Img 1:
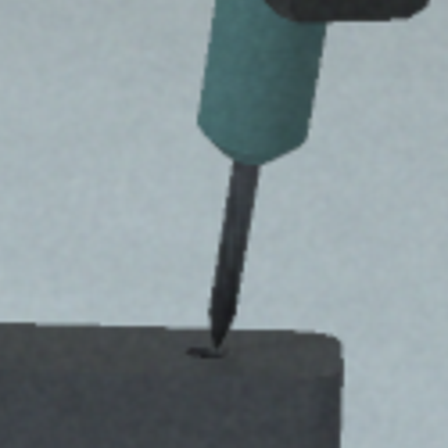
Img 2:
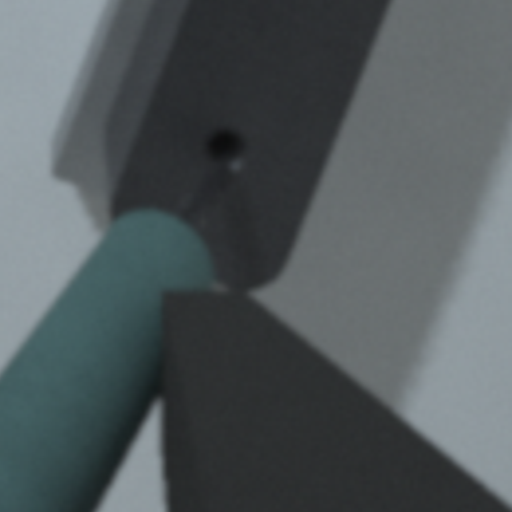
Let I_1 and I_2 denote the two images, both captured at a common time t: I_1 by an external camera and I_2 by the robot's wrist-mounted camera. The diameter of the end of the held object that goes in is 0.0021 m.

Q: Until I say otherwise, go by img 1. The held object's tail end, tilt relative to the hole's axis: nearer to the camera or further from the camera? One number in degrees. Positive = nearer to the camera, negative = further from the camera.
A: +19

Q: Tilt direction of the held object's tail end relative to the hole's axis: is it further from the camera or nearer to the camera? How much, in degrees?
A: nearer, 19°

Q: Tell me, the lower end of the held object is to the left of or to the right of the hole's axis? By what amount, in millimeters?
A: right, 0.6 mm

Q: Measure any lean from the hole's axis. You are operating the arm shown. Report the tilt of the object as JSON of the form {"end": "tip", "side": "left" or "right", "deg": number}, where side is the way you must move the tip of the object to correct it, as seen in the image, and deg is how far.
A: {"end": "tip", "side": "right", "deg": 7}
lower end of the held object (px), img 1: (216, 348)
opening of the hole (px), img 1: (208, 352)
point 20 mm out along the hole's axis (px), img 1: (214, 96)
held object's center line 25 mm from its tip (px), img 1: (262, 65)
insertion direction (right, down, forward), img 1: [-0.02, 0.96, 0.29]
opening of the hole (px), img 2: (225, 149)
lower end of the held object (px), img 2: (227, 159)
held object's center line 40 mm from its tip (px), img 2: (49, 435)
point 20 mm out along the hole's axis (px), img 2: (258, 272)
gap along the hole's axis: 0.2 mm
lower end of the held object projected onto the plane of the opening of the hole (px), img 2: (227, 158)
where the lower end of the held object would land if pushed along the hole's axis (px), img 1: (216, 351)

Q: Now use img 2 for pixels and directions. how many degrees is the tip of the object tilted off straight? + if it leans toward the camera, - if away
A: -6°

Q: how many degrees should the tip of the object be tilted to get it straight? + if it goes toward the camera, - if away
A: +6°

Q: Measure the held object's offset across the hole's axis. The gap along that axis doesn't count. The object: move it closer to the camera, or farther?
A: Closer

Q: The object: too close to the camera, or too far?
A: Too far
